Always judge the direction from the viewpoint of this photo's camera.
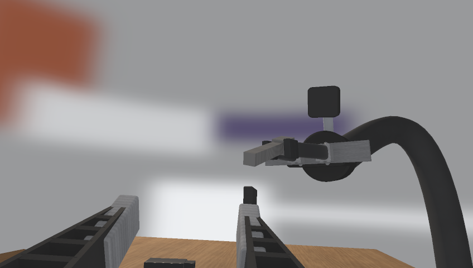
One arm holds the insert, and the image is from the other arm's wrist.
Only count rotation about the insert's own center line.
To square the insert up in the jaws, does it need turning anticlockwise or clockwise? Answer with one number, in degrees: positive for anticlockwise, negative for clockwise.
12
